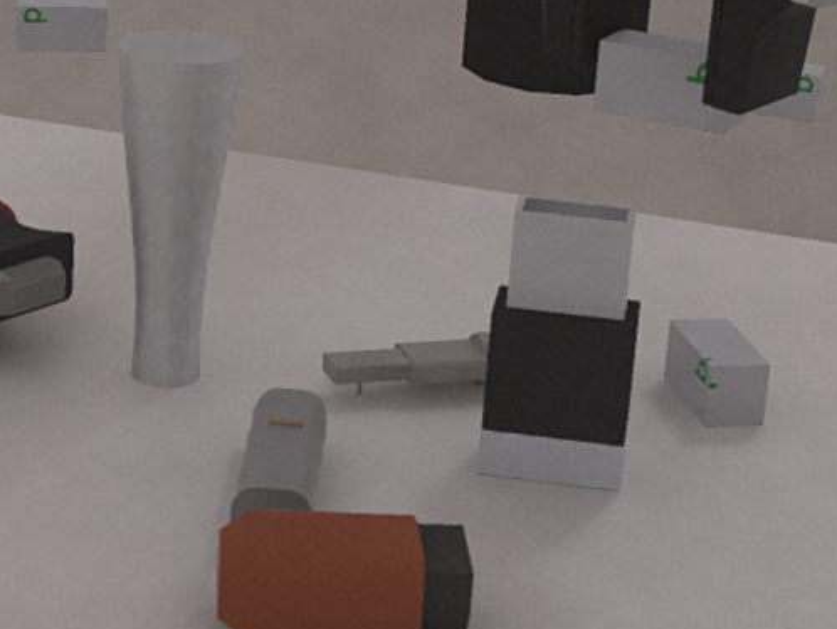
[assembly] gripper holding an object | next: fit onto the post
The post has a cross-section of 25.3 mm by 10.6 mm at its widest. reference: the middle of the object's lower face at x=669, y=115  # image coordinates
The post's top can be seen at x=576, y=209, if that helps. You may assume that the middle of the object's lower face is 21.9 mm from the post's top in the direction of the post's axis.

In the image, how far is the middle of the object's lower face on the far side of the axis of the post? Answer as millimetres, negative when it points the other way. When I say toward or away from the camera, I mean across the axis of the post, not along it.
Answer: 3

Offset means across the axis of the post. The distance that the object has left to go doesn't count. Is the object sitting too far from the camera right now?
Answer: Yes

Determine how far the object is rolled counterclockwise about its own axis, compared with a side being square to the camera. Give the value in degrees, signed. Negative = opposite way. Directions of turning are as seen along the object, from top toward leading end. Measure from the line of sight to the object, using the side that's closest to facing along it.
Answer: -18

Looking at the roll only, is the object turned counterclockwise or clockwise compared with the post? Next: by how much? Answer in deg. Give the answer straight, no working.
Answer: clockwise, 17°

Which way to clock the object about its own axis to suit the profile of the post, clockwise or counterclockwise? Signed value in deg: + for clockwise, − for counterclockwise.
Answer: -17

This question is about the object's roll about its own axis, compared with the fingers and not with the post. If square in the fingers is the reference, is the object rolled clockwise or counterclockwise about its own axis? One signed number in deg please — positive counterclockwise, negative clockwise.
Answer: 14

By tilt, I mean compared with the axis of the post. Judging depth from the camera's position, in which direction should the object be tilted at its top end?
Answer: Toward the camera's position

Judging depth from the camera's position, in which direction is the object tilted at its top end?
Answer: Away from the camera's position

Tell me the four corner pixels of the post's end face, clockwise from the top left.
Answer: x=519, y=195, x=636, y=208, x=633, y=223, x=514, y=210

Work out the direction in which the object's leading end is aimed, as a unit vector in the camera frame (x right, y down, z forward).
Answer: [-0.07, 0.96, 0.28]

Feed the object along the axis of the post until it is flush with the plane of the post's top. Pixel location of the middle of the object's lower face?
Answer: x=659, y=213
